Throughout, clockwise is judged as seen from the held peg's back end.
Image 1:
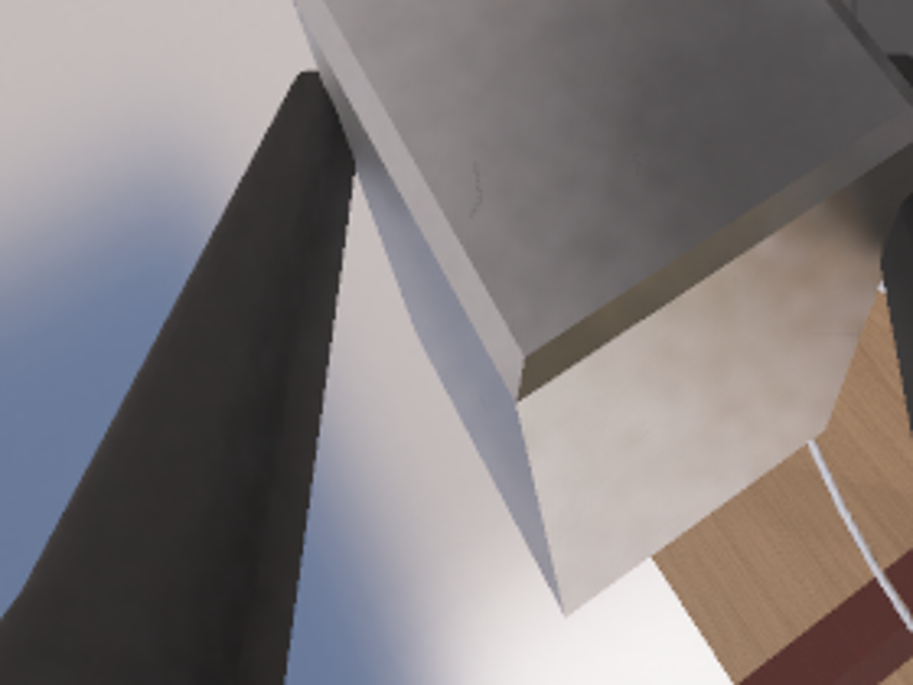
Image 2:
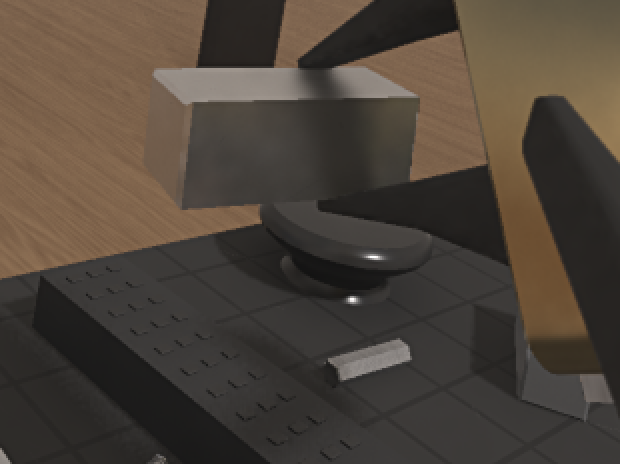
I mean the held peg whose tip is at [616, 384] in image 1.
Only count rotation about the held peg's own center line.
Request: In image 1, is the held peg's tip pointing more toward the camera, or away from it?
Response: Away
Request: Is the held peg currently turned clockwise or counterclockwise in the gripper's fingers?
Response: Counterclockwise
